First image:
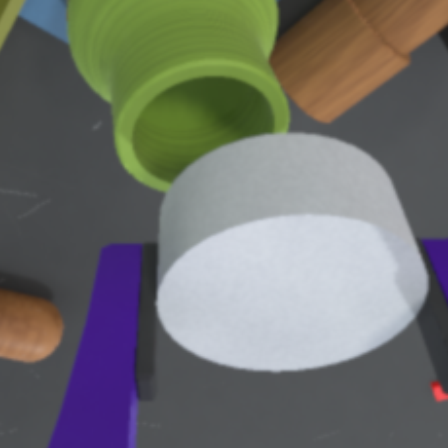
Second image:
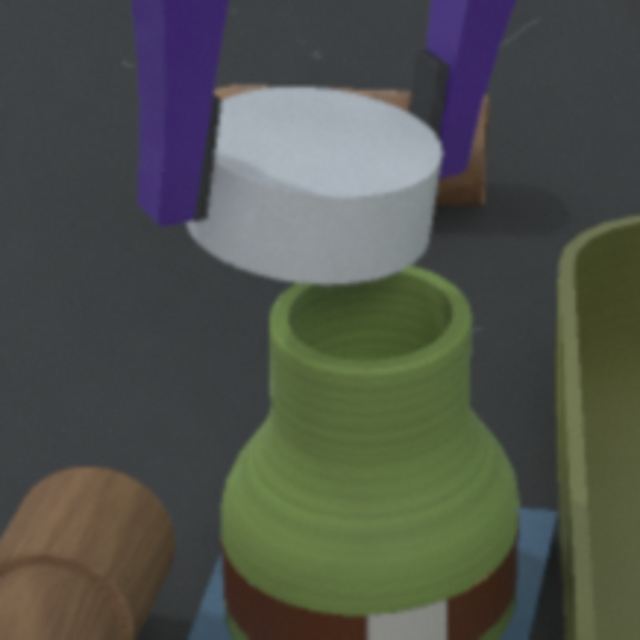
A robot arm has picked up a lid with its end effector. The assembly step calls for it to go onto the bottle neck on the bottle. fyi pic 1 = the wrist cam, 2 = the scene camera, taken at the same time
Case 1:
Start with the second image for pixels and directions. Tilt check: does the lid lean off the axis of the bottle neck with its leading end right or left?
left

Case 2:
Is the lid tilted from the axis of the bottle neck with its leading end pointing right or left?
left

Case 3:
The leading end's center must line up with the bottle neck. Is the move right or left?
right

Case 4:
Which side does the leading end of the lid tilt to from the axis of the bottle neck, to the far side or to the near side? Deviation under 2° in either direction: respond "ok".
near side
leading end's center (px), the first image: (276, 218)
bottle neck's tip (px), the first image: (204, 134)
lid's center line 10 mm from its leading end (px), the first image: (286, 276)
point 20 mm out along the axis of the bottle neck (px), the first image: (230, 229)
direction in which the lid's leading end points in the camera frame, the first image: [-0.02, -0.60, 0.80]
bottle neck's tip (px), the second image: (370, 314)
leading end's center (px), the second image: (308, 226)
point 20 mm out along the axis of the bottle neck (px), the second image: (370, 200)
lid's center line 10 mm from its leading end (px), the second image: (316, 165)
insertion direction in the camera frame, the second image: [-0.07, 0.91, 0.41]
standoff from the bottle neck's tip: 16.1 mm
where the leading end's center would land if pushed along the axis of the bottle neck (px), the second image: (309, 318)
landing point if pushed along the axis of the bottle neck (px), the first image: (250, 146)

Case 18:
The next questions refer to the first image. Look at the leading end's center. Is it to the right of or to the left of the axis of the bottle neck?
right
